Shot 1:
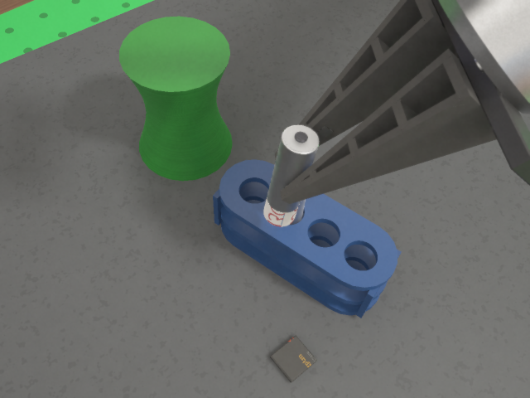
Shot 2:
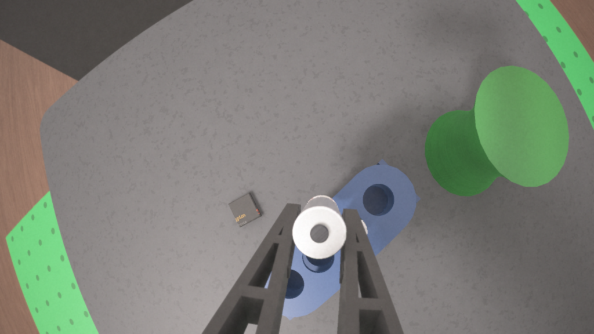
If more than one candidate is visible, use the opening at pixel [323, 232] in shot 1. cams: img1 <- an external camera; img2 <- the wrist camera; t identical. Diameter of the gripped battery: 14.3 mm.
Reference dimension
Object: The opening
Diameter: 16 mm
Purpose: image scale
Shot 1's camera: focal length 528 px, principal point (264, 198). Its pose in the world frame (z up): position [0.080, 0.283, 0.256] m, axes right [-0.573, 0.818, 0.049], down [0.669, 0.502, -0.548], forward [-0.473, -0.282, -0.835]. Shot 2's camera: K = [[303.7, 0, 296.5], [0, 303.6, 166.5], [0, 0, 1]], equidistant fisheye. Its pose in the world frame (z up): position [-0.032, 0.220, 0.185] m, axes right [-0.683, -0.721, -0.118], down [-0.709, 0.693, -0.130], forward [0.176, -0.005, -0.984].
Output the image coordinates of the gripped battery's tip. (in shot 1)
(279, 213)
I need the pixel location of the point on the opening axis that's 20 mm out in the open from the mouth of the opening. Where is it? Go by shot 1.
(330, 210)
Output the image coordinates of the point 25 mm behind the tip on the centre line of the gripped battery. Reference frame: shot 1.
(289, 179)
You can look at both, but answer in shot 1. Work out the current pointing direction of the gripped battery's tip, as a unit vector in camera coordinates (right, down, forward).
[-0.14, 0.58, 0.80]
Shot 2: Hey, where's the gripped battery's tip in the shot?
(321, 211)
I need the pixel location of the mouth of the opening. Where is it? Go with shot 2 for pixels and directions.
(318, 257)
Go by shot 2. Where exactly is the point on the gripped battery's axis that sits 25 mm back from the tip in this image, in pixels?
(320, 220)
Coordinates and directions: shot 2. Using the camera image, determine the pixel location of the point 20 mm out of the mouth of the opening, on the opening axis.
(316, 265)
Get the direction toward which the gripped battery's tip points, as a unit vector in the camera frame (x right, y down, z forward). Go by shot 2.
[0.09, 0.03, 1.00]
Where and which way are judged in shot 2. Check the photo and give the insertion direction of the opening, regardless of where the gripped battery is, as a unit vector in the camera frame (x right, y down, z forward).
[0.12, 0.13, 0.98]
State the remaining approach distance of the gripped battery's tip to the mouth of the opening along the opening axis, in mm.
20.3 mm
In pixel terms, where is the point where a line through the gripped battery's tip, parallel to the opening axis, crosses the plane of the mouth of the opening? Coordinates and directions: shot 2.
(323, 211)
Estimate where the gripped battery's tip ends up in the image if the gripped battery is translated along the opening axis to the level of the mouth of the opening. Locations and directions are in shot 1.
(276, 235)
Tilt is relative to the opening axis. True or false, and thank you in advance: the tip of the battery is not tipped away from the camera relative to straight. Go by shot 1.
True
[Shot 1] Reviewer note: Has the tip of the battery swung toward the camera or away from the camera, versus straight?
The tip has swung 4° toward the camera.
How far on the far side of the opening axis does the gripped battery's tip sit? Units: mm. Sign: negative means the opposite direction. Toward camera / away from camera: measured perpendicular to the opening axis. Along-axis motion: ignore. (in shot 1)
-7.3
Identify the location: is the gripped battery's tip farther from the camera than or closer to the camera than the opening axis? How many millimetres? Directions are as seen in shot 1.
7.3 mm closer
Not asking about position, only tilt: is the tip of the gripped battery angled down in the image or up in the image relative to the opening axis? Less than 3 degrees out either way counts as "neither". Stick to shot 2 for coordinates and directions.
up
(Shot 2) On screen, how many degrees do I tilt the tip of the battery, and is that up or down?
6°, down
